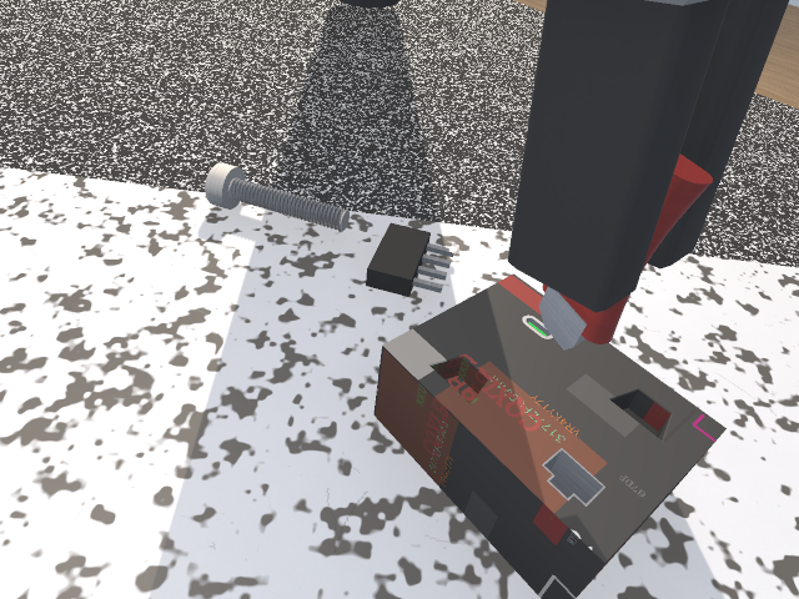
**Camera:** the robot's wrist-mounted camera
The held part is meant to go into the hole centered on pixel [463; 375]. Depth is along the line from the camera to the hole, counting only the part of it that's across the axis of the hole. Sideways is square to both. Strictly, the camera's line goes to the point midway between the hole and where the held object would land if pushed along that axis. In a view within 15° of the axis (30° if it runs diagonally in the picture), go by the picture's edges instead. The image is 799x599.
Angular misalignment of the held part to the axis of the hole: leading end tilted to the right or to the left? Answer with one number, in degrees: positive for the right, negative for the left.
-4
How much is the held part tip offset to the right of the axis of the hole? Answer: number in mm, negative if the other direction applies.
19
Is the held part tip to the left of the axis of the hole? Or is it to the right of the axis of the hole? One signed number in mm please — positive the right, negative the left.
19
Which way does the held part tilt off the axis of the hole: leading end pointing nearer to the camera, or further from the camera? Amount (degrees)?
Nearer, 2°
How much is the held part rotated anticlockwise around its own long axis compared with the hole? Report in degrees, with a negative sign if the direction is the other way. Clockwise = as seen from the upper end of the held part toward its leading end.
-16
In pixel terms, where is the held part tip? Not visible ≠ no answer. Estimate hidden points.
(561, 336)
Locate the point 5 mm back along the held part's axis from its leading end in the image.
(570, 321)
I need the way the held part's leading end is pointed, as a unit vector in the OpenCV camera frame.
[-0.18, 0.73, 0.66]
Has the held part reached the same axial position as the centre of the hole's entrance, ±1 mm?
No
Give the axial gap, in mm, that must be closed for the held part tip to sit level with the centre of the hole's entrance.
23 mm
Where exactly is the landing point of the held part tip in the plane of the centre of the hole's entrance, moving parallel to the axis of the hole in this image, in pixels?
(535, 397)
